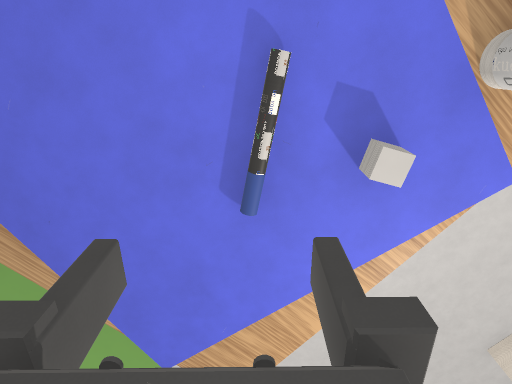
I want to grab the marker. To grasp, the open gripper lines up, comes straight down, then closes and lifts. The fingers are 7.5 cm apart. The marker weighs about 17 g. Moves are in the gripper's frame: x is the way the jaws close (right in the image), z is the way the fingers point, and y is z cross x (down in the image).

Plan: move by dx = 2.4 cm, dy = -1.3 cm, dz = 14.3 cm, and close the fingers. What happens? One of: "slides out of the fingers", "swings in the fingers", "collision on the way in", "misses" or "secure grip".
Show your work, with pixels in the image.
Open fingertips: [219, 144] and [312, 143]
Their height above the table: 2.4 cm
Way in: clear.
Between the pads: nothing. They close 0.8 cm short of it.
Answer: misses
